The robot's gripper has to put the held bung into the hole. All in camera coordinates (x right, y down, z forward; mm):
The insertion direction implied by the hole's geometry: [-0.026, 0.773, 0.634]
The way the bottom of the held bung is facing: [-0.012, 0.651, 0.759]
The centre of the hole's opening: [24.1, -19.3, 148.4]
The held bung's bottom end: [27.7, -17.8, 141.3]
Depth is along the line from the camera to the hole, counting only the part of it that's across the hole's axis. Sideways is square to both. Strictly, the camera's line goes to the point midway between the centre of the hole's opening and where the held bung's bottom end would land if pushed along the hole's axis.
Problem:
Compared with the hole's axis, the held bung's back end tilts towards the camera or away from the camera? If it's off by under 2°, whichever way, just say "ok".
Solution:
towards
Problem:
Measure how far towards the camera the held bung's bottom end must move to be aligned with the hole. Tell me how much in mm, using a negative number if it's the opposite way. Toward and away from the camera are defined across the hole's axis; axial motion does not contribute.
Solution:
-6
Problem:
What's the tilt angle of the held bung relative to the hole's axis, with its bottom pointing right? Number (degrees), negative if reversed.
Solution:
-1
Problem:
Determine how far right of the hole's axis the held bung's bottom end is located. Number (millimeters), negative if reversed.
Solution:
5
